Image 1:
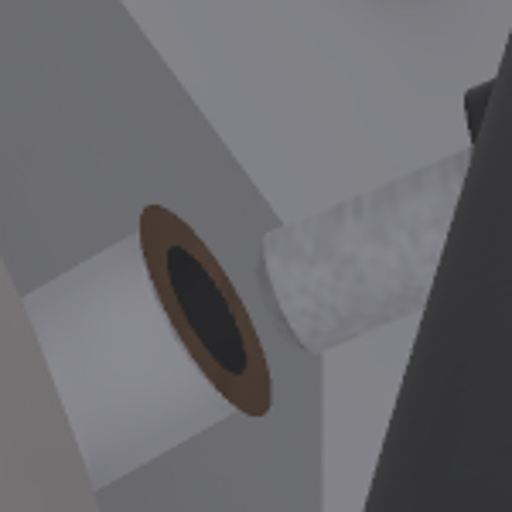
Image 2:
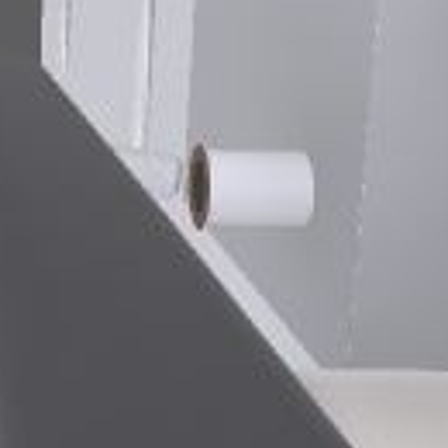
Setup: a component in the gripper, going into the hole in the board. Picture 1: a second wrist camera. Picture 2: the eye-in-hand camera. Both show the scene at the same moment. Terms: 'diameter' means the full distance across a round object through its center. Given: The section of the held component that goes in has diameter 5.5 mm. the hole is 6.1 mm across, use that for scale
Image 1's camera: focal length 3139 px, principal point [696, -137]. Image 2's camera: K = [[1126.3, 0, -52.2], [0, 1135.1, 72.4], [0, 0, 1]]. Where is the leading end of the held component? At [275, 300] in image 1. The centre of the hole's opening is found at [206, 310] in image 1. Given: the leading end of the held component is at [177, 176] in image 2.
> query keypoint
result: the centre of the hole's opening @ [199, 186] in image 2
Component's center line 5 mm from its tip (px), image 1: [383, 254]
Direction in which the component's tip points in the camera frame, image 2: [0.99, 0.12, 0.07]
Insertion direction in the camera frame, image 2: [1.00, 0.02, 0.02]
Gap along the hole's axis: 2.6 mm
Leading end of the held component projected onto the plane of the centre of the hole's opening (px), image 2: [199, 176]
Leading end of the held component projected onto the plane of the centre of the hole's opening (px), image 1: [222, 330]

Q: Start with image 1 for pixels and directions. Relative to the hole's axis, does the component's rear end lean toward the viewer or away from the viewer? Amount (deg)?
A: 1° away
